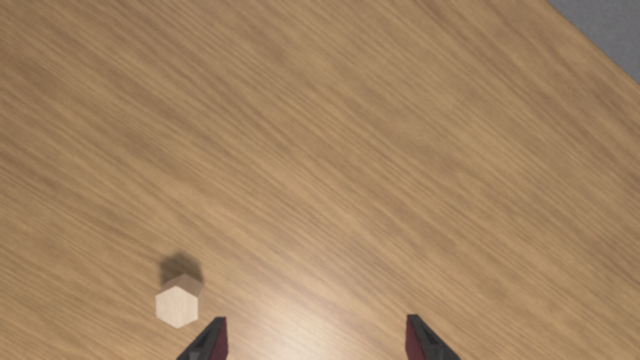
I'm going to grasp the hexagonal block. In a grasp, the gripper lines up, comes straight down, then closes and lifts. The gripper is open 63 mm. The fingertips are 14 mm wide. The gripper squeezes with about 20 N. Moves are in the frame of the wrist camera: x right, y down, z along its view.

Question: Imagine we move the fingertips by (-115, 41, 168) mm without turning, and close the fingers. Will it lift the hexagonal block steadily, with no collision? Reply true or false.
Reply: true
